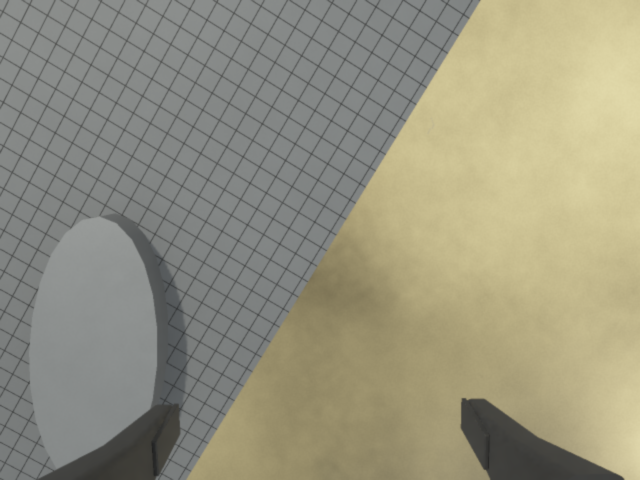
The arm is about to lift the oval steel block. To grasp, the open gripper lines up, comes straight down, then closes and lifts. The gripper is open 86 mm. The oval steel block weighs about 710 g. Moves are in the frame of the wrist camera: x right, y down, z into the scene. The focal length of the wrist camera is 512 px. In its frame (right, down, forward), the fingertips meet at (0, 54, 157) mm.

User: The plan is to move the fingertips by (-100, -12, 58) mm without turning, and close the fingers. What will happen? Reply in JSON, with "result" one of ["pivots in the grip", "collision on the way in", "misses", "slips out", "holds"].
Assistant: {"result": "misses"}

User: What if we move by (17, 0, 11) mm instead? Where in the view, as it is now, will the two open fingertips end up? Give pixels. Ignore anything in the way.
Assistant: (240, 407) and (503, 402)

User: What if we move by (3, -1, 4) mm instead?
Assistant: (192, 411) and (465, 406)
